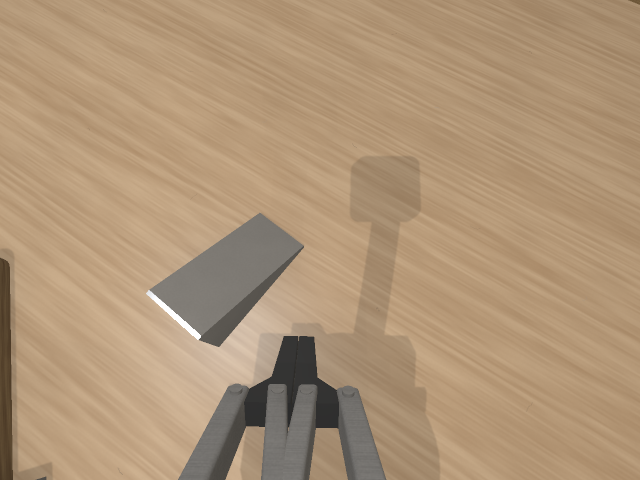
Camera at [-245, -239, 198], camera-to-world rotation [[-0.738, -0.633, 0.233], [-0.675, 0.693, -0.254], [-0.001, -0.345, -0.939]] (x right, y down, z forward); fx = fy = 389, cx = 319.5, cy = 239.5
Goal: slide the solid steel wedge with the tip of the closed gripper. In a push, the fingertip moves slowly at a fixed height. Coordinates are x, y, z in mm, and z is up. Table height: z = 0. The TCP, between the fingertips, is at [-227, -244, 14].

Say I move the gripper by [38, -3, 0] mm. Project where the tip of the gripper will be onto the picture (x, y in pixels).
[245, 287]

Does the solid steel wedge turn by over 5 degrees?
Yes.
